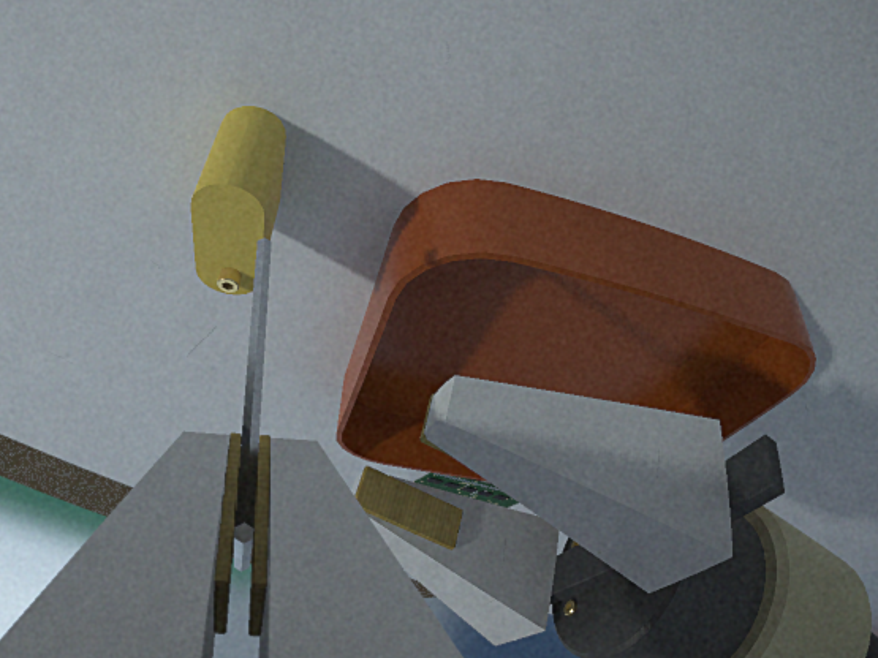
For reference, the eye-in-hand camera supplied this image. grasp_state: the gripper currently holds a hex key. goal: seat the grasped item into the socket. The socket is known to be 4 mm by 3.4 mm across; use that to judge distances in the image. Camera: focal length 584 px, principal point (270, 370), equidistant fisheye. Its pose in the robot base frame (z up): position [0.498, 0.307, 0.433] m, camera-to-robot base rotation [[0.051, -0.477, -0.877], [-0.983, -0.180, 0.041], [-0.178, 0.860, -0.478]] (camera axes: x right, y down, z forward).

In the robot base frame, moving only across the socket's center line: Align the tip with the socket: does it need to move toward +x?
no
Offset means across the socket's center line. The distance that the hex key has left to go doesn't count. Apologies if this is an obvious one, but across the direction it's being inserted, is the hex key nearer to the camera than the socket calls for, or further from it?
nearer
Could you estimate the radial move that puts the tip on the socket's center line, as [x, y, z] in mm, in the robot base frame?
[-36.8, 11.7, 0.0]
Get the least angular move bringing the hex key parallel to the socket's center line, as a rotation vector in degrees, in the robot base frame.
[-7, -2, 0]
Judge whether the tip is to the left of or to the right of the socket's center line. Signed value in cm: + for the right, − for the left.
0.62
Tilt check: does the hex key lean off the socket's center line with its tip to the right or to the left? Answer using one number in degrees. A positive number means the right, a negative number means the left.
-7
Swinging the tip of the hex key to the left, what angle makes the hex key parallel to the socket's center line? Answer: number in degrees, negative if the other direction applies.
-7
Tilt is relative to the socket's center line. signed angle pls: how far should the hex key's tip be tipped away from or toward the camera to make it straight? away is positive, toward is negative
-3°
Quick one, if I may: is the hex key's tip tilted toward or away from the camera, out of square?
Away
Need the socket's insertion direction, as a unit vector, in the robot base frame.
[0.00, 0.00, -1.00]
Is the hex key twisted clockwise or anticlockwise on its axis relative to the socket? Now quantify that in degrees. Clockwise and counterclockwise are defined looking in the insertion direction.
Hard to tell from this view: probably between 25° clockwise and 21° anticlockwise. I'd look again from closer, or from another side.
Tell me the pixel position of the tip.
(264, 242)
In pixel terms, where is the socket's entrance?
(227, 286)
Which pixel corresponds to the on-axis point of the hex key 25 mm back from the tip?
(257, 333)
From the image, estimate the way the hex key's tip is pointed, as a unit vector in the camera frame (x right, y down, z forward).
[0.05, -0.86, 0.51]
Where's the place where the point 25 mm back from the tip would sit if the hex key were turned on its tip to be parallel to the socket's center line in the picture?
(241, 334)
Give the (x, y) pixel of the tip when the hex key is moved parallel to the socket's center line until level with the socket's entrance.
(274, 203)
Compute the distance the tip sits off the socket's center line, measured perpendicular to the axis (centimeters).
3.86
